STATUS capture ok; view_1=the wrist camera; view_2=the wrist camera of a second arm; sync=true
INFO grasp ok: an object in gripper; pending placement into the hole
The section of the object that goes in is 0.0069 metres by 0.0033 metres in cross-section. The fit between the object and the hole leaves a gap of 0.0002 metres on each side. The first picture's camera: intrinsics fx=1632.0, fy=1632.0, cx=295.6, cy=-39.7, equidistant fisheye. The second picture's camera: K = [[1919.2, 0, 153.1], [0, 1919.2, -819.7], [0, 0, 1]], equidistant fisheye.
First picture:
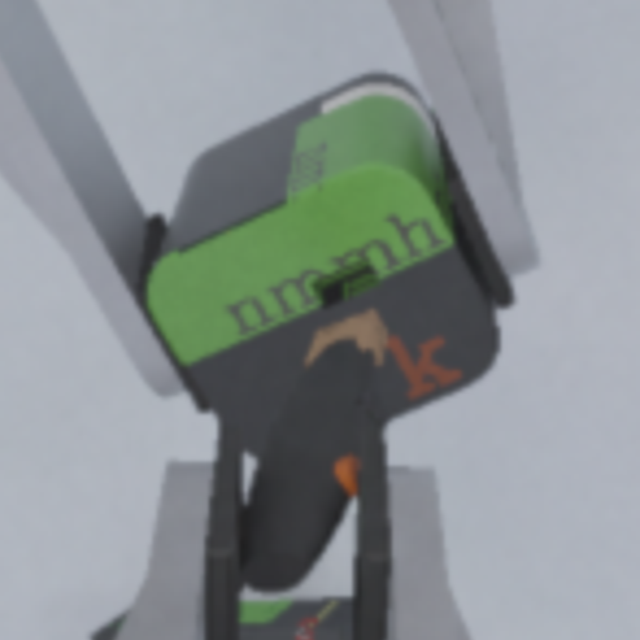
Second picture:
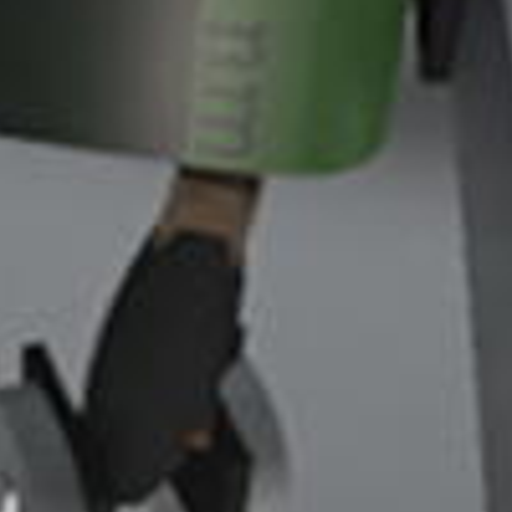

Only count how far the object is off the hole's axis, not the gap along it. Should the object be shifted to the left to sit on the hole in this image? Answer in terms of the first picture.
Yes
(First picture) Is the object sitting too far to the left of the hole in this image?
No
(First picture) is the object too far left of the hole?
no
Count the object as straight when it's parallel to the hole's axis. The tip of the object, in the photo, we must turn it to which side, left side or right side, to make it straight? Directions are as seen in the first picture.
left
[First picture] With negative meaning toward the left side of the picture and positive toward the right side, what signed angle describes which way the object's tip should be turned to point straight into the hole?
-7°
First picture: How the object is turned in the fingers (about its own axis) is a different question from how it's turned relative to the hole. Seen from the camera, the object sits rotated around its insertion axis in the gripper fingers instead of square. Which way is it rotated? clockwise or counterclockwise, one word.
counterclockwise
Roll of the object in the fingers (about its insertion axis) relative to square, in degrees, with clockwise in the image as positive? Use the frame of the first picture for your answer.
-30°
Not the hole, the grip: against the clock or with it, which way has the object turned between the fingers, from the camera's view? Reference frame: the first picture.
against
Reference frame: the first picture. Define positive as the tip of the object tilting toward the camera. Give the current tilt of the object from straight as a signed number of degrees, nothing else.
5
